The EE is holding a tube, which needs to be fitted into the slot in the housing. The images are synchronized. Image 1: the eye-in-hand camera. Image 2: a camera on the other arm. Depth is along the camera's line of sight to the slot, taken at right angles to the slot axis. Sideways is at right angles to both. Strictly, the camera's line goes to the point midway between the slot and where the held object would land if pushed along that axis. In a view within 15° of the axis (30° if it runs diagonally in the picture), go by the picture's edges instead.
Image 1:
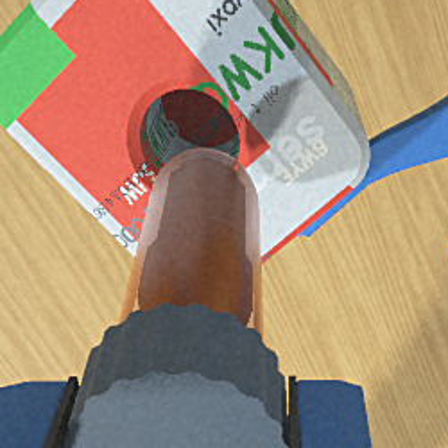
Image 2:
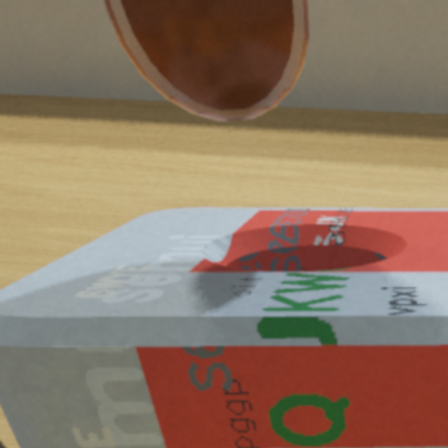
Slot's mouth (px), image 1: (189, 145)
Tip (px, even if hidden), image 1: (207, 186)
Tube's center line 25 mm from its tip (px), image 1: (200, 252)
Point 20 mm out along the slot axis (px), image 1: (175, 181)
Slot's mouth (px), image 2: (307, 244)
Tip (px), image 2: (235, 119)
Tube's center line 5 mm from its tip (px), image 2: (221, 52)
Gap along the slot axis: 0.011 m
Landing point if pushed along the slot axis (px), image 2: (257, 246)
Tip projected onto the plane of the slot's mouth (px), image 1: (212, 166)
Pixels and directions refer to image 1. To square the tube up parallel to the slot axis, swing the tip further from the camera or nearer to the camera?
Further
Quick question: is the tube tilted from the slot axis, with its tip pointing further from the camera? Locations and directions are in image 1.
No
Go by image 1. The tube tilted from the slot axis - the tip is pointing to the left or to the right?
Left
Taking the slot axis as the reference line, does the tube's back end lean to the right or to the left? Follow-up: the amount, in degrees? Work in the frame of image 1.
Right, 3.1°
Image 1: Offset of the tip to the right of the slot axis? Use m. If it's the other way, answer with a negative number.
0.005
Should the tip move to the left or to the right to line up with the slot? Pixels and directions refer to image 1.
Left
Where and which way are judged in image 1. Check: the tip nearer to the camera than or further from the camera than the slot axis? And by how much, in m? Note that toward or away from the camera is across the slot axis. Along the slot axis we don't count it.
Further, 0.002 m
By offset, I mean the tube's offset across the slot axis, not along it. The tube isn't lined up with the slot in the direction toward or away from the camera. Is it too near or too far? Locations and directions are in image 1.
Too far
